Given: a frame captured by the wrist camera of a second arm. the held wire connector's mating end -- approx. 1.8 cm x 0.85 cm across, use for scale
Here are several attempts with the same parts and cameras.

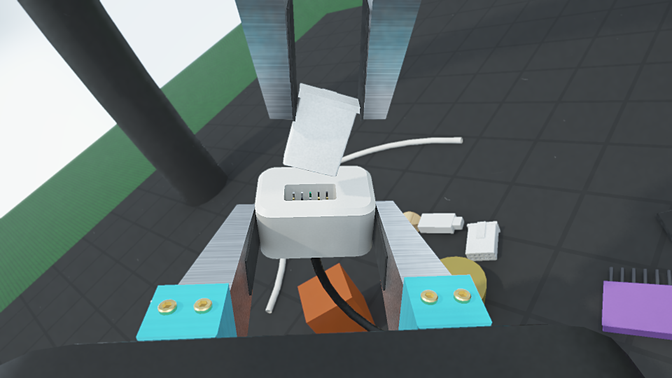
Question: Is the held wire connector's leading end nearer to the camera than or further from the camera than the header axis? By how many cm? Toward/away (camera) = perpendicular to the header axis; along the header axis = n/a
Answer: 0.17 cm nearer
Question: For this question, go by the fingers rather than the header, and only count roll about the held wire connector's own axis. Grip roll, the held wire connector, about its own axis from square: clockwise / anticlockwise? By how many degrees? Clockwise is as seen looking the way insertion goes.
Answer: 2 degrees anticlockwise
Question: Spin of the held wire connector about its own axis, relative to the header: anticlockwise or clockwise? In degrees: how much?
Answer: 2 degrees clockwise
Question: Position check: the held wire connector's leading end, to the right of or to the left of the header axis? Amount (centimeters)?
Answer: 0.02 cm right
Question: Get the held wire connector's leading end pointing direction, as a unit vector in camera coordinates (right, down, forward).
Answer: [-0.29, 0.85, 0.43]

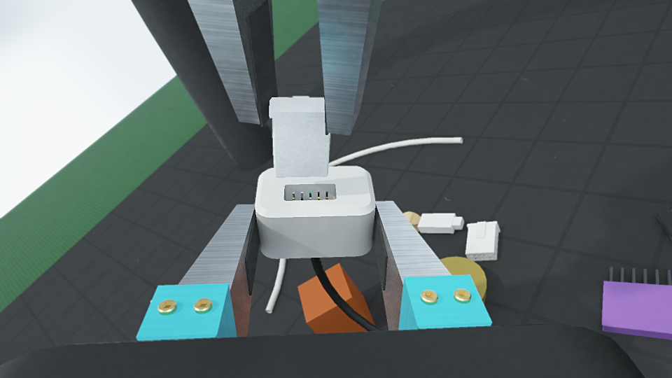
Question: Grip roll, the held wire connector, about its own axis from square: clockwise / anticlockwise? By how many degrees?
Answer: 19 degrees anticlockwise
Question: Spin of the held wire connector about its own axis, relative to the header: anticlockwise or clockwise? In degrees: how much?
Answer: 3 degrees anticlockwise
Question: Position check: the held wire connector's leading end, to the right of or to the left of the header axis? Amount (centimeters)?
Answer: 0.29 cm left
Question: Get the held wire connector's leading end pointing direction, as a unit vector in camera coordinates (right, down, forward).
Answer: [-0.07, 0.76, 0.64]
